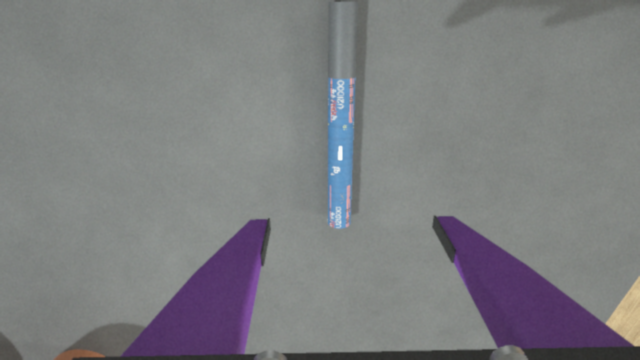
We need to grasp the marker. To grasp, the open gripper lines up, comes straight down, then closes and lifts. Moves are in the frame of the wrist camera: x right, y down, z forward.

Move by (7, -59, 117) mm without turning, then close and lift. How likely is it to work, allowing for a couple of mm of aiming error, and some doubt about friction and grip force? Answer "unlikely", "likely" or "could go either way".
could go either way
